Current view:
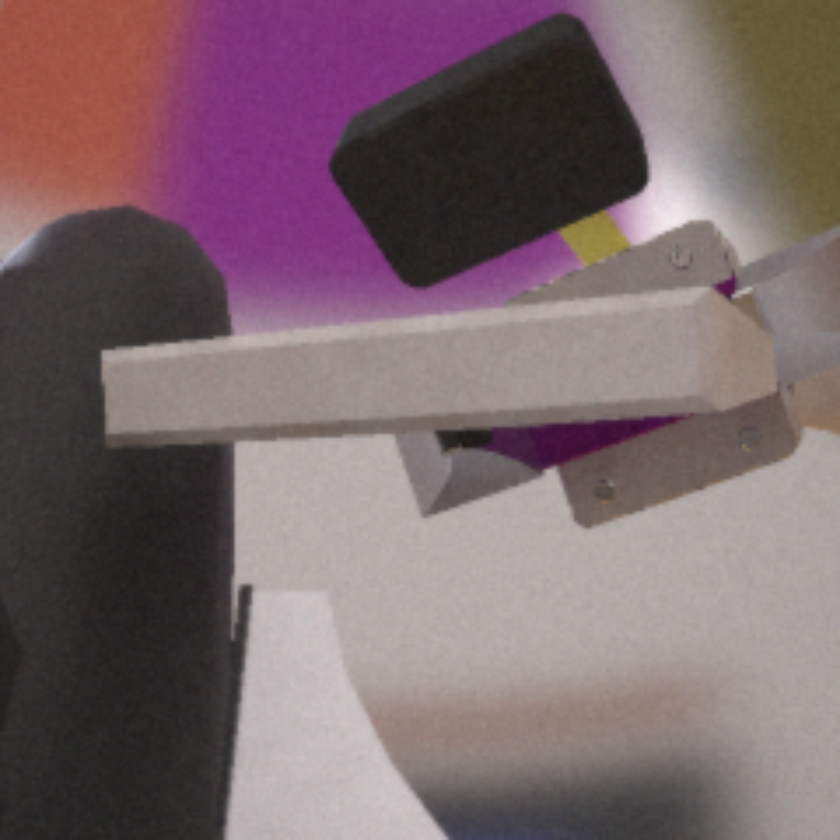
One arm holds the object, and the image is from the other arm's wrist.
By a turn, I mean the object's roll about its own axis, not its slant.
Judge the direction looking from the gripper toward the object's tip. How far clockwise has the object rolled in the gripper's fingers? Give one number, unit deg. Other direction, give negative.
-16
